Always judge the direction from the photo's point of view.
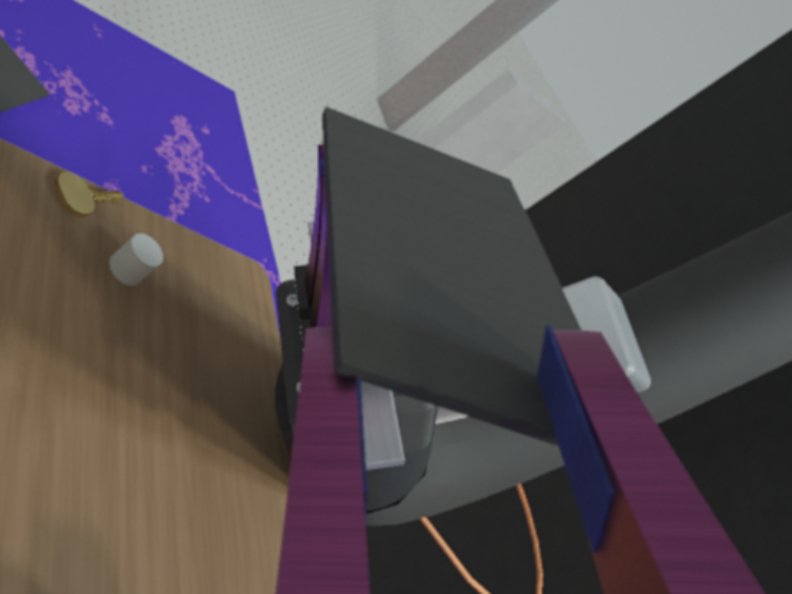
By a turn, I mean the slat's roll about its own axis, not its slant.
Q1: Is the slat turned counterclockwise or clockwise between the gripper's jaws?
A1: Clockwise

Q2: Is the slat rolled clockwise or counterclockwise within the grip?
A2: Clockwise
